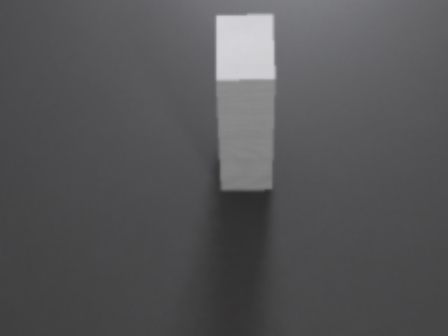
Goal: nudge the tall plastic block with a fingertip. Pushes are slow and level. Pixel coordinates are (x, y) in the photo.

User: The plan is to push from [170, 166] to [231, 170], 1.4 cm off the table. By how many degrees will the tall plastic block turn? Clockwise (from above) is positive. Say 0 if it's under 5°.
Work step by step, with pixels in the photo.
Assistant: In the photo, it goes mostly right.
The center of mass is at [245, 107]. Projected to the push's height, it's at [245, 144].
The push's line passes below the center of mass.
Pushing right, below the center of mass, turns it counterclockwise.
Answer: -18
